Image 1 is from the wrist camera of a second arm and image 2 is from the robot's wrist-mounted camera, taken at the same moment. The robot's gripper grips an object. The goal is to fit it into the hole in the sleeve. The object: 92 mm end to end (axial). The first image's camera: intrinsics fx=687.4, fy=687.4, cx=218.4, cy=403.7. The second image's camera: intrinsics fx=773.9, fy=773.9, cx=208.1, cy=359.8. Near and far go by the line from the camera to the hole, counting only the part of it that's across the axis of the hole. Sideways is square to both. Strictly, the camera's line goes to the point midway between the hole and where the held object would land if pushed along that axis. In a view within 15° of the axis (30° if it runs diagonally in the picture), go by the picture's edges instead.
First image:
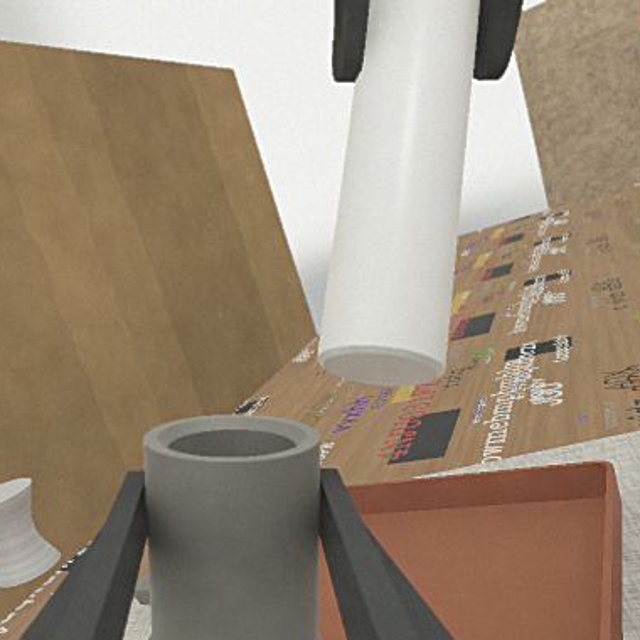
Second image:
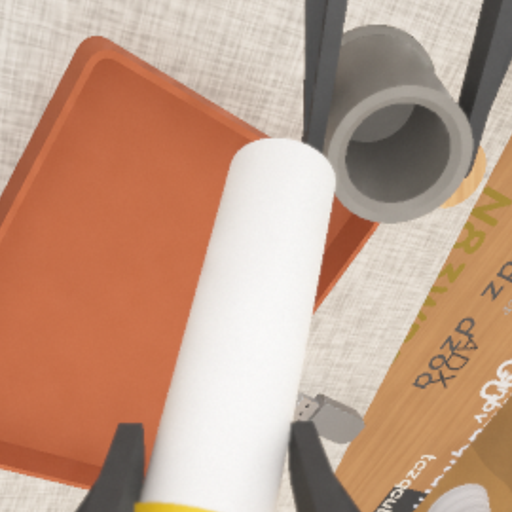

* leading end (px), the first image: (379, 370)
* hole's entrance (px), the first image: (231, 435)
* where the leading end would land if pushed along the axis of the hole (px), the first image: (376, 431)
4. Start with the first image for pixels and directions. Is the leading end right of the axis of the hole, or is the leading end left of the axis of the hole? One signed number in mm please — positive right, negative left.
+26.7
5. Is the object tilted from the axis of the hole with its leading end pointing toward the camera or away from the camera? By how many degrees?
toward, 26°
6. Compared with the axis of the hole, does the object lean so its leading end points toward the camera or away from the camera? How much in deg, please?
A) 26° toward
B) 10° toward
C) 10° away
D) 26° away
A
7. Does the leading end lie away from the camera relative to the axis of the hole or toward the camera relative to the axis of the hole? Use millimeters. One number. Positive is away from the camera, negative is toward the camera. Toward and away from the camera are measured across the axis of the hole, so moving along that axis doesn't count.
+4.3
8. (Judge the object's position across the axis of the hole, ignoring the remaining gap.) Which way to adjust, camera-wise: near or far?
Near.
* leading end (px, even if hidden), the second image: (282, 174)
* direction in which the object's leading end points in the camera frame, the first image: [-0.16, 0.97, -0.20]
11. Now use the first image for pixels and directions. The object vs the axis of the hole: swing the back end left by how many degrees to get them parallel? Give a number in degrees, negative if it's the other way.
+7
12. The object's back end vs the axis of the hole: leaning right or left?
right
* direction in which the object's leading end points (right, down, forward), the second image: [0.21, -0.85, 0.48]
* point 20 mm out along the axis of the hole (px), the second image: (417, 196)
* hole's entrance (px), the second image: (399, 158)
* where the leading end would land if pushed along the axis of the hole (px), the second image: (279, 154)
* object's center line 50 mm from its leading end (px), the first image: (407, 128)
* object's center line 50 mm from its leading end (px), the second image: (237, 375)
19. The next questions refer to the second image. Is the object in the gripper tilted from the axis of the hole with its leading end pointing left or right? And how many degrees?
right, 20°
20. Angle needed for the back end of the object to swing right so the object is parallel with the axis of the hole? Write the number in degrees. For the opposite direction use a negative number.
+20
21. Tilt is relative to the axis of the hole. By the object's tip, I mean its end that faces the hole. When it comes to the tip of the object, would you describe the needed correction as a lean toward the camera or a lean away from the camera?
Away
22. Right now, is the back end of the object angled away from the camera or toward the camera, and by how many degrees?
Away from the camera, 18 degrees
